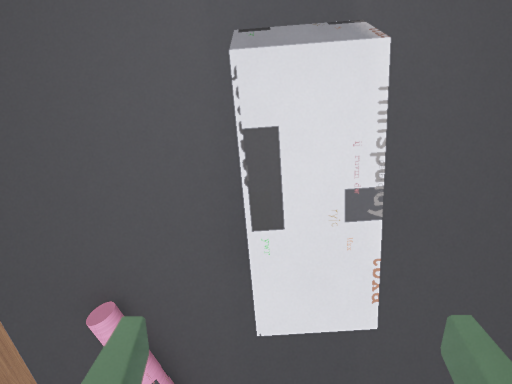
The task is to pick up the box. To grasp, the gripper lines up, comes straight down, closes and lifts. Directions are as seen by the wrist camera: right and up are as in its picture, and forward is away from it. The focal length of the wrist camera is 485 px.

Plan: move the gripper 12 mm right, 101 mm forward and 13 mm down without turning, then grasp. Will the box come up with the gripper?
Yes.

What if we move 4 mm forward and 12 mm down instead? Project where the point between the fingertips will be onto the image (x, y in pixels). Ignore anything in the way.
[294, 375]

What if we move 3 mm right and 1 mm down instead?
[307, 335]

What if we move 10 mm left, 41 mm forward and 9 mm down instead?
[256, 325]
